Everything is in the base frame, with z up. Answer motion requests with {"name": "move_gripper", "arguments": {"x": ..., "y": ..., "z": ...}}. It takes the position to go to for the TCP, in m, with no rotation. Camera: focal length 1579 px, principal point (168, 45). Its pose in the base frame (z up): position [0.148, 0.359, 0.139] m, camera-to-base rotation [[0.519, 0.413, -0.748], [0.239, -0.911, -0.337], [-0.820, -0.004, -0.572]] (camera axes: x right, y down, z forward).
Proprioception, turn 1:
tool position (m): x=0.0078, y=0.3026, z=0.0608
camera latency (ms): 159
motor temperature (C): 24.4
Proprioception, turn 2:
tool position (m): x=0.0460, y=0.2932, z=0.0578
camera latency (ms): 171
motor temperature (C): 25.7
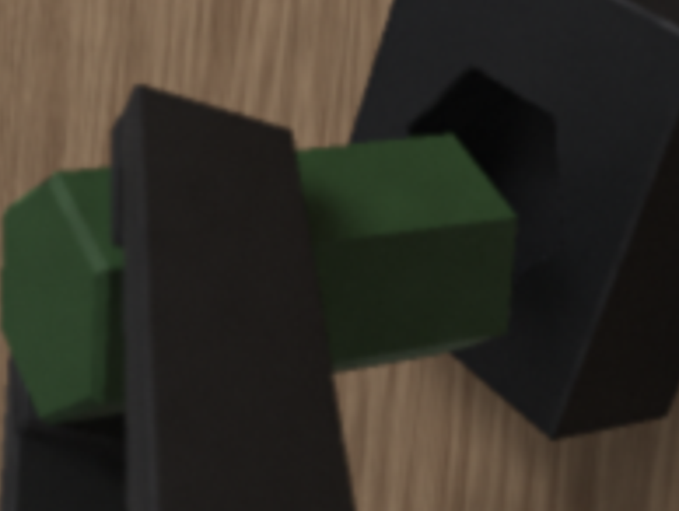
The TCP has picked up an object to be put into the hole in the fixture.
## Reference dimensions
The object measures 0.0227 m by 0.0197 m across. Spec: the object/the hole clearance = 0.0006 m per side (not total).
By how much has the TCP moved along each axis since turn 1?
x=0.0382, y=-0.0094, z=-0.0030

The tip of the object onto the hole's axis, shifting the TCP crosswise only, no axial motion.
{"name": "move_gripper", "arguments": {"x": 0.0404, "y": 0.2969, "z": 0.0578}}

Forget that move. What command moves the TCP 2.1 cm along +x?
{"name": "move_gripper", "arguments": {"x": 0.0670, "y": 0.2932, "z": 0.0578}}
